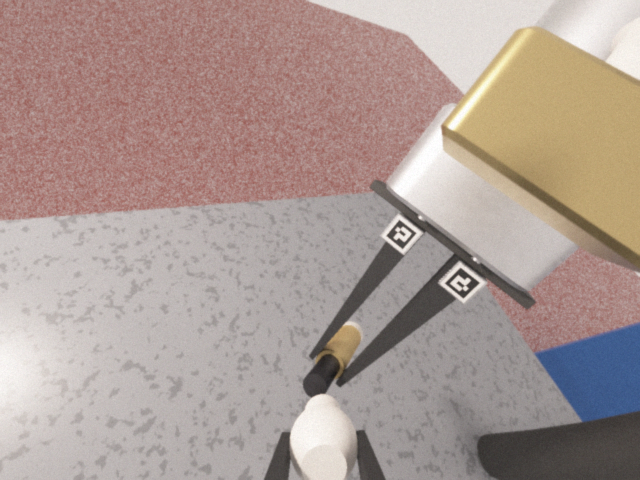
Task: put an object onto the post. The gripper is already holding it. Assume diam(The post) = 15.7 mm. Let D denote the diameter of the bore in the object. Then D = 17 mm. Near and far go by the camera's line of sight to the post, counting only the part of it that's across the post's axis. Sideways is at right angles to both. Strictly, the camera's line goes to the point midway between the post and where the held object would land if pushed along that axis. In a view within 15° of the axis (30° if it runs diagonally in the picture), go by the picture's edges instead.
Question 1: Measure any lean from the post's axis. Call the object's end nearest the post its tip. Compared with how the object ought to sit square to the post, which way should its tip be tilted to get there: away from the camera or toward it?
Toward it
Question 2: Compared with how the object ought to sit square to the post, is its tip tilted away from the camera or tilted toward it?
Away from the camera
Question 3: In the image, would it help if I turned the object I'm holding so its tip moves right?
Yes
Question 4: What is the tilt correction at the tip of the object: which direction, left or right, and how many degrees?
Right, 16°
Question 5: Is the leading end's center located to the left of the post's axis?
no
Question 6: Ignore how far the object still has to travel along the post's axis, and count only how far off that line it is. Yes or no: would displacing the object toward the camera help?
Yes
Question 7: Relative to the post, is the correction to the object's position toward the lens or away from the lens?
Toward the lens
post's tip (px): (314, 386)
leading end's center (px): (322, 412)
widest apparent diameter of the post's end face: 27 px
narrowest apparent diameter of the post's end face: 22 px
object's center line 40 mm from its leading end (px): (323, 464)
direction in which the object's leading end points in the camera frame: [0.00, 0.00, 1.00]
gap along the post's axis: 7 mm
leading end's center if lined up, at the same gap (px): (310, 392)
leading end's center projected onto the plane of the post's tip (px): (326, 405)
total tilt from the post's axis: 19 deg
